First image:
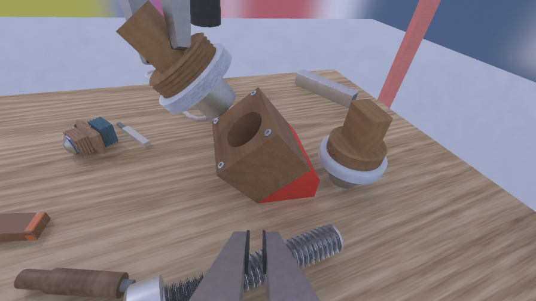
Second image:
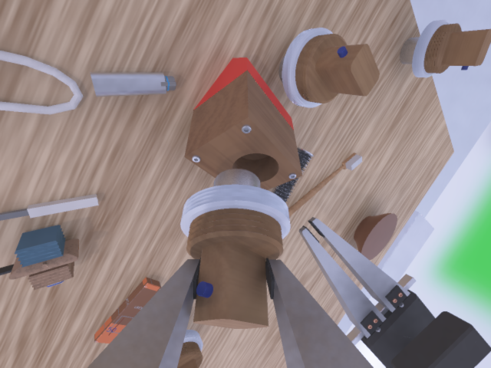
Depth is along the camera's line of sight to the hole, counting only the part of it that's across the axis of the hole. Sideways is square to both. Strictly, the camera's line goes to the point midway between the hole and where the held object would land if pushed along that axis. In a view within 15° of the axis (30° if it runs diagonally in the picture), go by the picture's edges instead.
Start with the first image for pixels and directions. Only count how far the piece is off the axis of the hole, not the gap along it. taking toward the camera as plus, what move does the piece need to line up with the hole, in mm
+15.8 mm
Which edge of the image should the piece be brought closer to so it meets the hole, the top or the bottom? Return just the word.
bottom
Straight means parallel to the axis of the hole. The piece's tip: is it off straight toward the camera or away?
Toward, by 1.7°.
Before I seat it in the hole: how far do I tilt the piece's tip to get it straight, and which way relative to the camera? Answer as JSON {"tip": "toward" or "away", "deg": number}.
{"tip": "away", "deg": 1.7}
